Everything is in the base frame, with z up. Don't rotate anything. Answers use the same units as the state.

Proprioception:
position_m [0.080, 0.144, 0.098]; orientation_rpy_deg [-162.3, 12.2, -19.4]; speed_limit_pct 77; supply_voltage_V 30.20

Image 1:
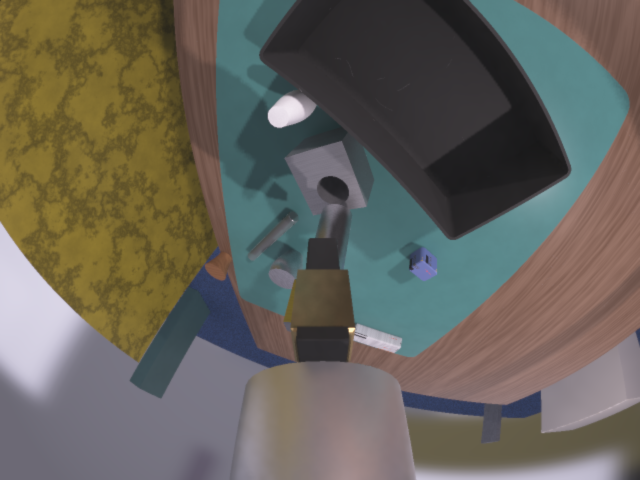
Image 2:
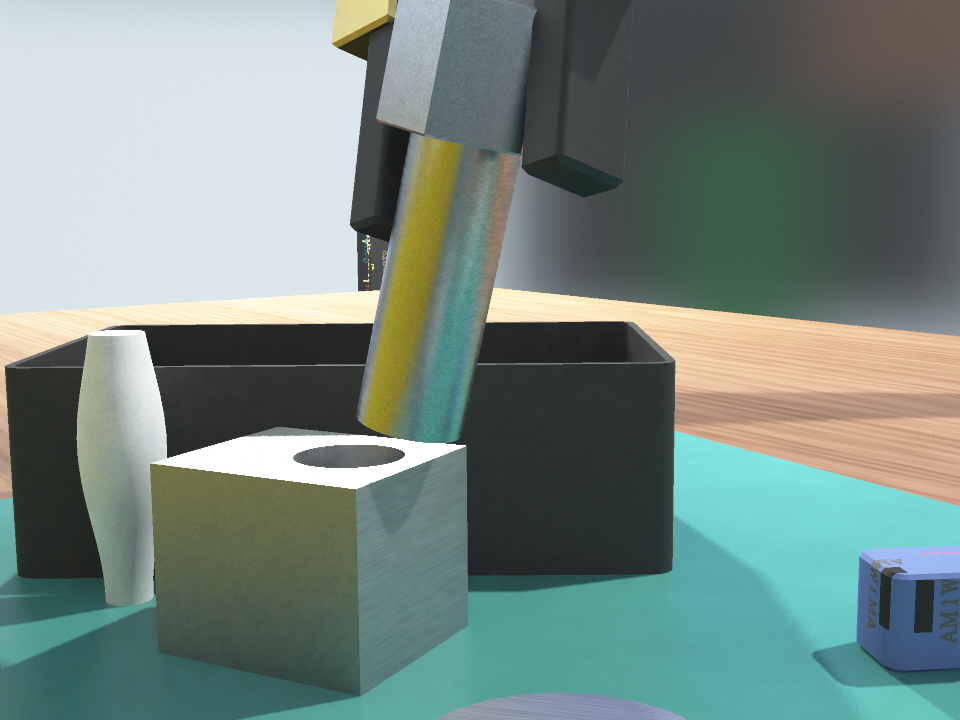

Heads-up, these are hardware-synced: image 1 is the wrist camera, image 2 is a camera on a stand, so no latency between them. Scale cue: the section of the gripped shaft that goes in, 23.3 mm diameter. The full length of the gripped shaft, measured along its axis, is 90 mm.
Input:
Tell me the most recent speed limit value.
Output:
77%
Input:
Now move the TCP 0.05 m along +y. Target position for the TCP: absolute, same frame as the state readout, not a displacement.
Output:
[0.080, 0.194, 0.098]
